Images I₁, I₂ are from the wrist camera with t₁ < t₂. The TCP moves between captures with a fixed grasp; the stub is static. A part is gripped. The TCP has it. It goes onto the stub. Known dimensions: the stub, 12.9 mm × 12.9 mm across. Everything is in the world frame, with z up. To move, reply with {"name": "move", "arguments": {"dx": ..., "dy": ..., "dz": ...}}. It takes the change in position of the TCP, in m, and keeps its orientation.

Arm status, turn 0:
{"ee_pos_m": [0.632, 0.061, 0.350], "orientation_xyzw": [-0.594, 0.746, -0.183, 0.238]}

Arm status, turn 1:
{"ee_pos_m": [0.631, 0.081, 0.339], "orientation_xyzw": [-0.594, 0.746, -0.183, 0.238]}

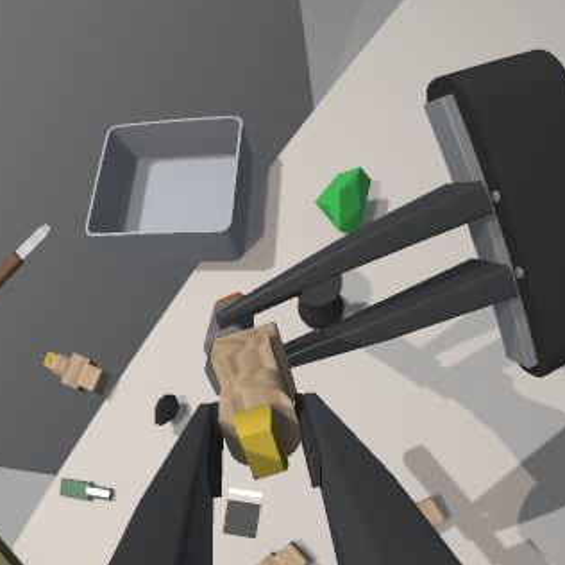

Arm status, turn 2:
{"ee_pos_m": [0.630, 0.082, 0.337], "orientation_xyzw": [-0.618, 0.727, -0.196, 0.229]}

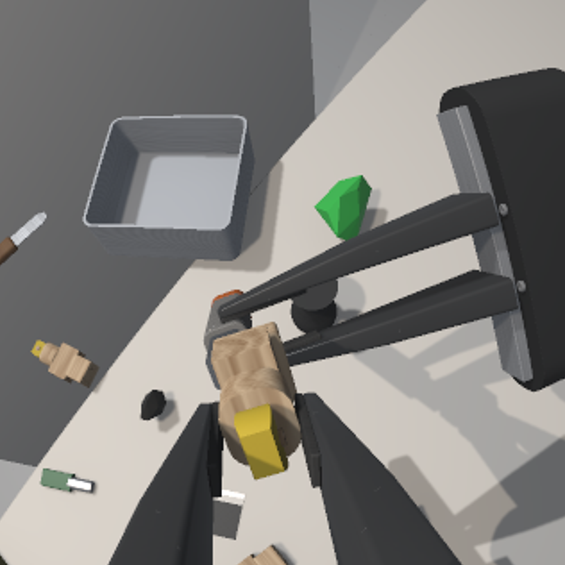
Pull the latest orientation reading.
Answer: [-0.618, 0.727, -0.196, 0.229]
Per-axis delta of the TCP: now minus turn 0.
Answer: [-0.002, 0.021, -0.013]
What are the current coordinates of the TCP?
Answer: [0.630, 0.082, 0.337]
